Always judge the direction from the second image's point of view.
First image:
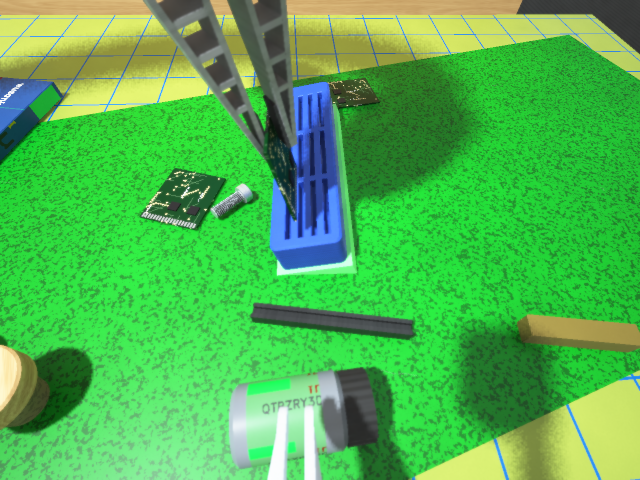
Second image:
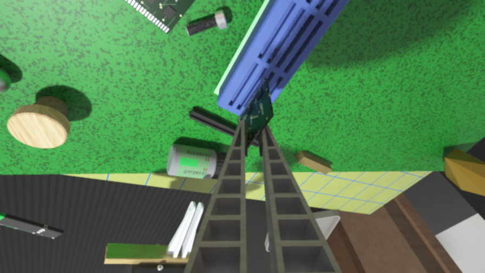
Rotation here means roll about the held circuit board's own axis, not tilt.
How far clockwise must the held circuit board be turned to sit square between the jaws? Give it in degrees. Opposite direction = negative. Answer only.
-30
